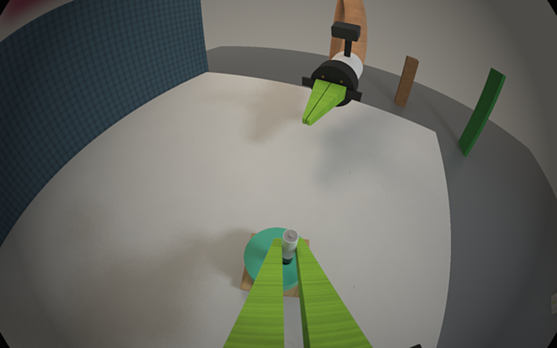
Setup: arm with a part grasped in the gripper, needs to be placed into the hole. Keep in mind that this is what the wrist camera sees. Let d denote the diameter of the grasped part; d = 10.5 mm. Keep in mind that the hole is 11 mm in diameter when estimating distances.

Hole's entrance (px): [285, 259]
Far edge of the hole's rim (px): [286, 253]
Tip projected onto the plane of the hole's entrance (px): [286, 262]
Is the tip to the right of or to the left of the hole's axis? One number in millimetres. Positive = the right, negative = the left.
1.0
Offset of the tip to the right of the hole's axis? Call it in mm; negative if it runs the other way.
1.0
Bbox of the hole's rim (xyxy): [279, 253, 291, 264]
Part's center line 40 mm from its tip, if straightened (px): [289, 237]
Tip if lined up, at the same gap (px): [286, 254]
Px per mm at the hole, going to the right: 1.1
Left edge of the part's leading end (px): [280, 256]
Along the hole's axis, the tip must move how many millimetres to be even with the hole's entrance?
Unclear from this far: about 0 to 17 mm. A closer look would help.
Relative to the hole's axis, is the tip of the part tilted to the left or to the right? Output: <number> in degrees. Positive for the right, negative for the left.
-1
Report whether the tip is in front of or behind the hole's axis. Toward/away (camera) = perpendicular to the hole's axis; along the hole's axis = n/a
In front
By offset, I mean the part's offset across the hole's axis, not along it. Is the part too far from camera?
No
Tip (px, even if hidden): [286, 257]
